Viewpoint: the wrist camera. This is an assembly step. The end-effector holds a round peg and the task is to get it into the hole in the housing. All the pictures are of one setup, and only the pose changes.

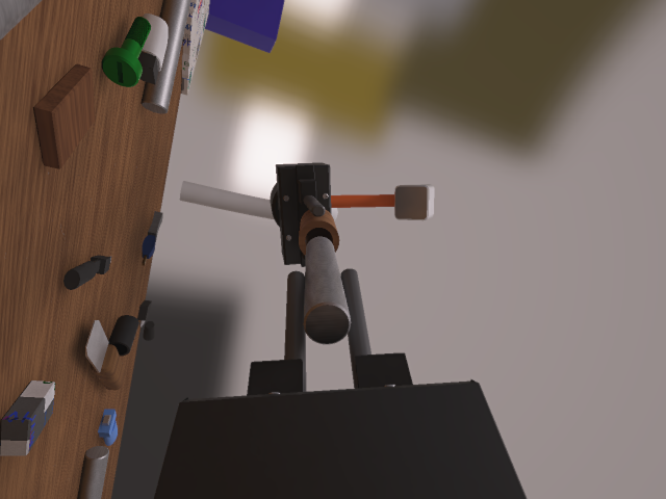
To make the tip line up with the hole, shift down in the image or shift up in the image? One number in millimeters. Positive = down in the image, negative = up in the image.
0.0

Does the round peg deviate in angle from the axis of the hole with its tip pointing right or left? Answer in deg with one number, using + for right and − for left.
0

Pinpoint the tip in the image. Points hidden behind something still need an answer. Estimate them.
(319, 249)

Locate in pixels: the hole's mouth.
(319, 241)

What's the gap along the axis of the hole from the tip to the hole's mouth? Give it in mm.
Unclear from nearly end-on: roughly 7 to 32 mm. A side view would settle it.

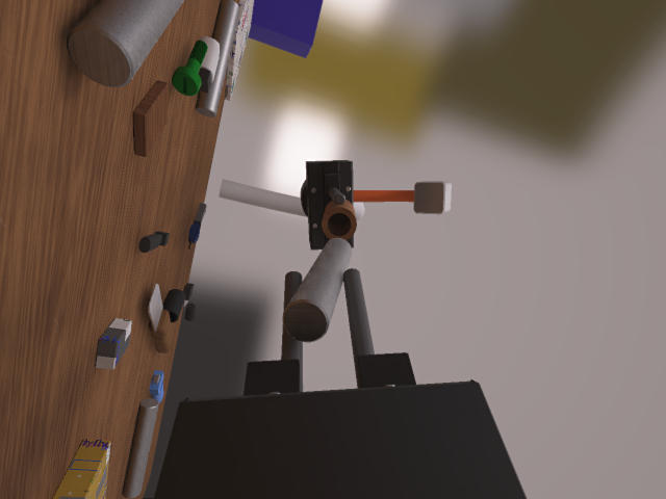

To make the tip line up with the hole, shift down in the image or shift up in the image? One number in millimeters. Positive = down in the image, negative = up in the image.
-2.6

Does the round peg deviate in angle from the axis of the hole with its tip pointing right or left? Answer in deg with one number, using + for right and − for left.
+6

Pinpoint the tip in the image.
(338, 251)

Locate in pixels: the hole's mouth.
(339, 224)

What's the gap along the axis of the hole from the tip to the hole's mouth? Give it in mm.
Unclear from nearly end-on: roughly 48 to 77 mm. A side view would settle it.

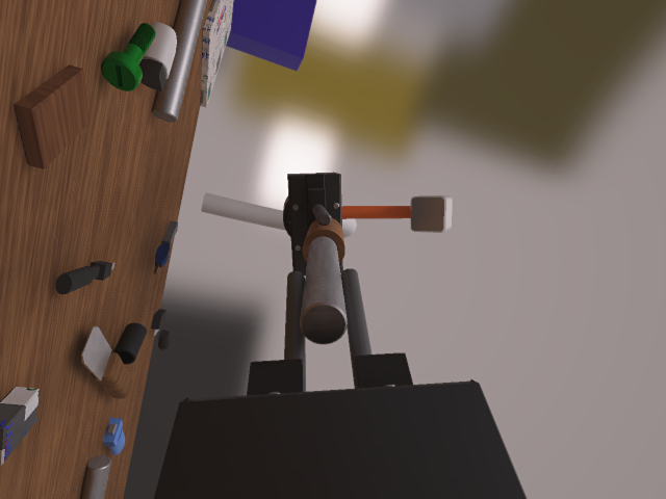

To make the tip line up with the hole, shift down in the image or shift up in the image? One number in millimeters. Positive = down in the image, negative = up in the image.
+2.8

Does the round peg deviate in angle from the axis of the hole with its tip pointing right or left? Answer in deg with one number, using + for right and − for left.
-2

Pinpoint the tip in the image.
(323, 249)

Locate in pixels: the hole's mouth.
(323, 250)

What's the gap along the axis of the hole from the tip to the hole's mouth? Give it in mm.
Unclear from nearly end-on: roughly 0 to 21 mm. A side view would settle it.

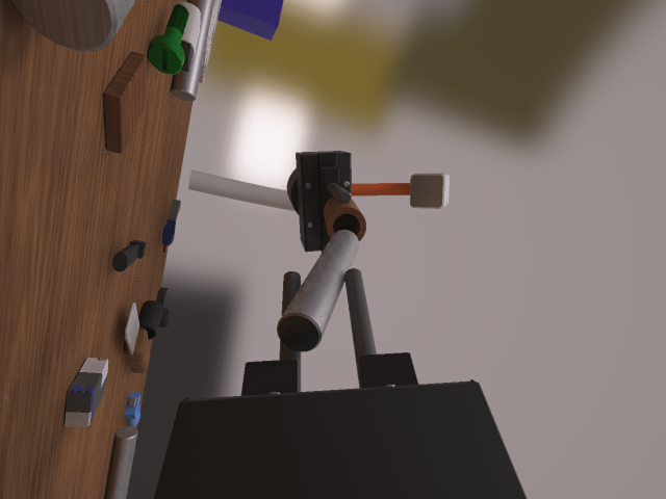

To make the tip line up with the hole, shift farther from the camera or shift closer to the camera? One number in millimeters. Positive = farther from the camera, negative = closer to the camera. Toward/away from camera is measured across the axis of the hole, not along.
-0.7

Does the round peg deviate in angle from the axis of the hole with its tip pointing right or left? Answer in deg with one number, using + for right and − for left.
+16

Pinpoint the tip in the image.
(345, 242)

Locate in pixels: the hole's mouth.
(346, 227)

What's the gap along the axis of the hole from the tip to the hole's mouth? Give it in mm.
Unclear at this size: roughly 16 to 42 mm. A closer look would help.

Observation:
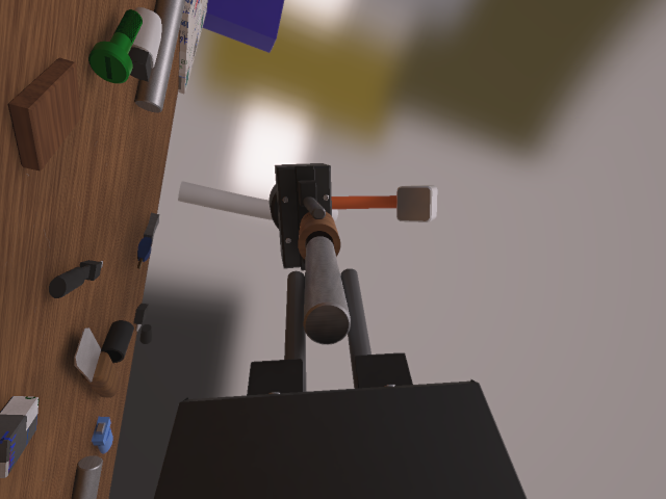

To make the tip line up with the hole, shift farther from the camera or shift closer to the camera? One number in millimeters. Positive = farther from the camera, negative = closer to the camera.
0.0

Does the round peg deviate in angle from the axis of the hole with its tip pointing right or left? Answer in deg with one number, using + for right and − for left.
0

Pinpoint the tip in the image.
(320, 249)

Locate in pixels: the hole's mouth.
(319, 244)

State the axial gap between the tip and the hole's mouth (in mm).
10.8 mm
